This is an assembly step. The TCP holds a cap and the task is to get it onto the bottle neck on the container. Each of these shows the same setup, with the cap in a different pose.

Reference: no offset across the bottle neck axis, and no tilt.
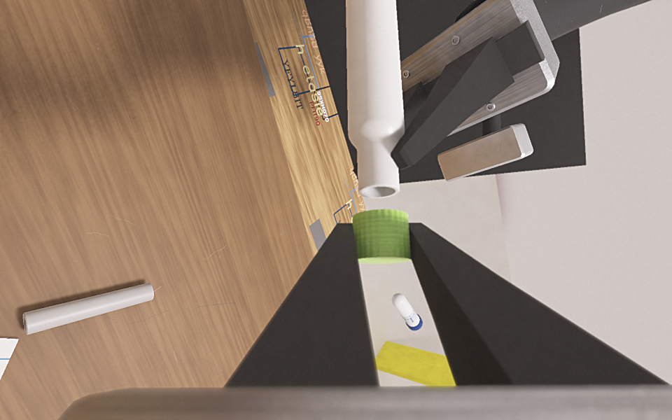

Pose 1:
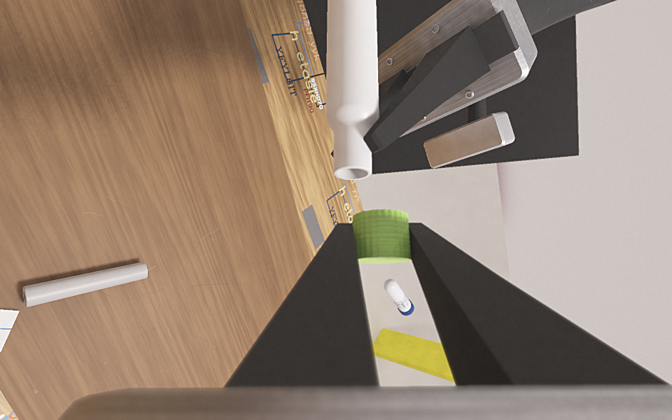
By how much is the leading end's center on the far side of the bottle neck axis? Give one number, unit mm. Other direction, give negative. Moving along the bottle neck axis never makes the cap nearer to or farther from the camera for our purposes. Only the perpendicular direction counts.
-5

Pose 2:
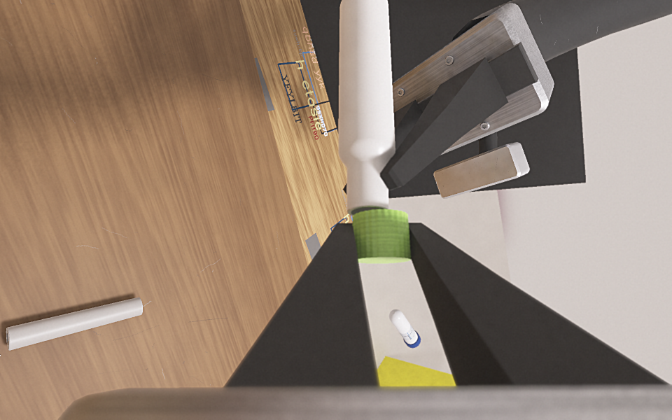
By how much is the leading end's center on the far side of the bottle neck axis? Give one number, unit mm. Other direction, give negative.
+1

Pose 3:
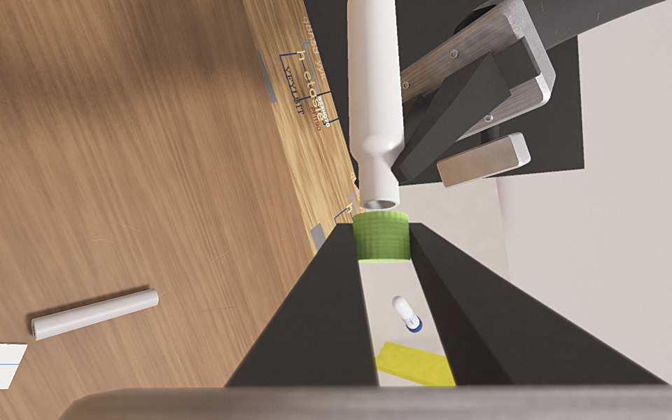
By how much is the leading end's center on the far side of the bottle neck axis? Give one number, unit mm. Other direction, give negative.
-6
